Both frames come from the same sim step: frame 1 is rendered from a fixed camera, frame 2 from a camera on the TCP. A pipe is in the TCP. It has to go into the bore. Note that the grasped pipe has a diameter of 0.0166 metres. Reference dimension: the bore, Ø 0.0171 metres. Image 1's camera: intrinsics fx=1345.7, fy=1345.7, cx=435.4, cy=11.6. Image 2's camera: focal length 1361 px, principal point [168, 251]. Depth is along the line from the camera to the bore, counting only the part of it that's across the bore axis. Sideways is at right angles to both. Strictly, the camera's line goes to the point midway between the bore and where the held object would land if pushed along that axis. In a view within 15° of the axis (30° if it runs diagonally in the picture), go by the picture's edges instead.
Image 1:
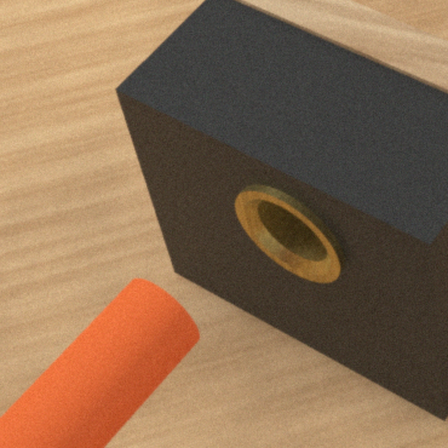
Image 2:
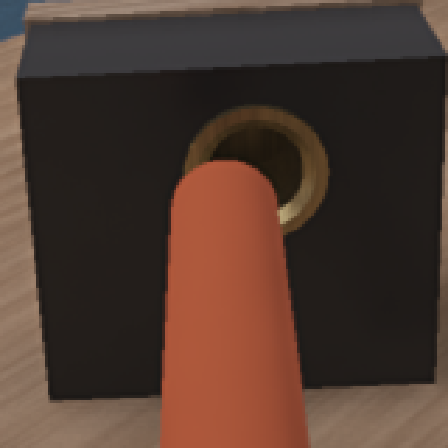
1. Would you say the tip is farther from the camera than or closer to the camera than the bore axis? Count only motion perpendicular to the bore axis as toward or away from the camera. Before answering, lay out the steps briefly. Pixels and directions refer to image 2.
Image 2: tip at [224, 210], bore at [256, 176]
Image 1: tip at [164, 310], bore at [286, 237]
Let g be the gap along the axis, d the offset away from image 2's camera, and s the offset to the right in image 2
s ≈ -6.0 mm
In image 2 it looks 4.3 mm out along the axis: 0.4 g + 0.92 d + 0.03 s = 4.3
In image 1 it looks 24.1 mm out along the axis: 0.91 g + 0.34 d - 0.22 s = 24.1
Solving: g = 27.7 mm, d = -7.2 mm
So: closer
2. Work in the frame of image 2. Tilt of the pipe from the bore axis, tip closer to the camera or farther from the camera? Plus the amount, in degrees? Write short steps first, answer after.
Tip at [224, 210]
50 mm back along its center line: [231, 370]
If it were straight, that would be at [243, 378]
The difference has a component of 9.2 px closer to the camera
At about 7.02 px/mm, that's 9.2 / 7.02 = 1.3 mm
Its tail end leans asin(1.3 / 50) = 1° that way, so its tip points farther from the camera
So: farther, 1 degree
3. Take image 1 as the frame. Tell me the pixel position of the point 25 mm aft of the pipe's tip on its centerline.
[68, 416]
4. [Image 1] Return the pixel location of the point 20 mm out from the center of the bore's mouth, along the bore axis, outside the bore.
[224, 314]
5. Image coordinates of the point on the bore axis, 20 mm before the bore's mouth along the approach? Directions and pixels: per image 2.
[264, 224]
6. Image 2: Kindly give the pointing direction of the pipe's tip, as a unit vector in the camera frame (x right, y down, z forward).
[0.02, -0.42, 0.91]
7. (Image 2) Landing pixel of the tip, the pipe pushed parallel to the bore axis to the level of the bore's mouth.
[217, 144]
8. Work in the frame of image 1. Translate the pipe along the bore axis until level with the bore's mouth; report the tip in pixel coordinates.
[255, 204]
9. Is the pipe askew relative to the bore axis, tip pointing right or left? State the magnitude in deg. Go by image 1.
right, 2 degrees
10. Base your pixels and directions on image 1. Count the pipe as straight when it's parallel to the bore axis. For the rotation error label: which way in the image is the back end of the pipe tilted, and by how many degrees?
Left, 2°
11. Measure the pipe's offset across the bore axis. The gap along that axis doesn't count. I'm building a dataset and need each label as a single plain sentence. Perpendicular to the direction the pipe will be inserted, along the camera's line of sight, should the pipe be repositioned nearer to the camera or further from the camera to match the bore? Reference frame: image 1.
It should be repositioned further from the camera.
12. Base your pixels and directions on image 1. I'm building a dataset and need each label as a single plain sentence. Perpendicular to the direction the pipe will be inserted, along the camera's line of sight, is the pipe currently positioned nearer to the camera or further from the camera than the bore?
It is positioned nearer to the camera.
